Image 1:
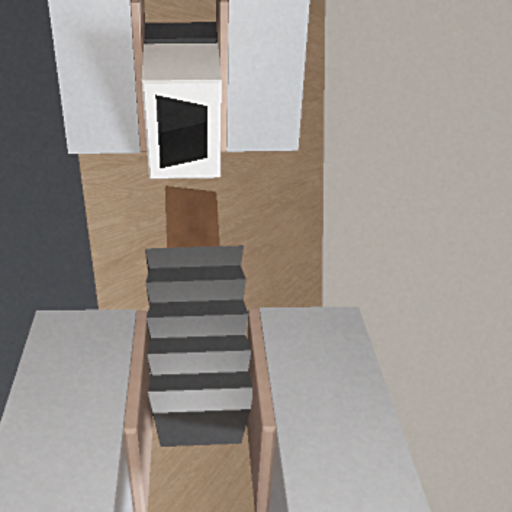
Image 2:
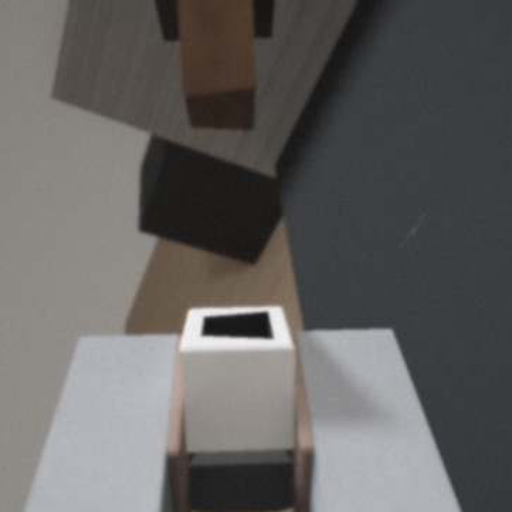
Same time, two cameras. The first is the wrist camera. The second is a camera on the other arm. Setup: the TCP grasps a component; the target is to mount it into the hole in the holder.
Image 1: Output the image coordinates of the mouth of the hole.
(183, 133)
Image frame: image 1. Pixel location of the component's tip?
(191, 208)
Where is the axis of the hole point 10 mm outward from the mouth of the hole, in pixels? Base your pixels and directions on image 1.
(183, 165)
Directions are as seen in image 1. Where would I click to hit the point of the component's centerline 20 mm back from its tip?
(196, 327)
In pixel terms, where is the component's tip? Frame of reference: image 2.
(220, 112)
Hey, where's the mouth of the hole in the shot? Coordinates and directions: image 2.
(236, 324)
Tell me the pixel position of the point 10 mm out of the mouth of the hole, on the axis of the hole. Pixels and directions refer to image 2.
(234, 245)
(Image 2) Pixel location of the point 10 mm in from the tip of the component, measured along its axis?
(216, 18)
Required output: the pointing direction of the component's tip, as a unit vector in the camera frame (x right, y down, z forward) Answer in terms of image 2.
[0.05, 1.00, 0.07]
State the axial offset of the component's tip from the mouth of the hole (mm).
24.8 mm
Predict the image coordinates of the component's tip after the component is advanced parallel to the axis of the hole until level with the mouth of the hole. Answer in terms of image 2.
(228, 329)
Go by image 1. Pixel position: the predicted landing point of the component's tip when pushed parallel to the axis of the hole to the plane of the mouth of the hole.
(189, 122)
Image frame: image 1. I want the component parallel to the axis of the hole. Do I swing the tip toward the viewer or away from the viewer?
Away
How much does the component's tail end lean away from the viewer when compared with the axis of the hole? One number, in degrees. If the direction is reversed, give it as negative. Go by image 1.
+20
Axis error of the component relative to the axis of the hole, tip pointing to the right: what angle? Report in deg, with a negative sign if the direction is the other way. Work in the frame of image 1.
-1
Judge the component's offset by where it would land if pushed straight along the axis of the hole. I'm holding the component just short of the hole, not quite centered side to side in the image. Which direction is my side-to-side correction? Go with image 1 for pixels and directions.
Leftward.
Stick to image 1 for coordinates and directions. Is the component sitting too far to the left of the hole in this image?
No
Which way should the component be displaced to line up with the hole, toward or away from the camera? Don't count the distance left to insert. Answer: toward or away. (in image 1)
away
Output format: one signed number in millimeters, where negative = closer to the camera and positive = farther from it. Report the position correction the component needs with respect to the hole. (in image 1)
2.0
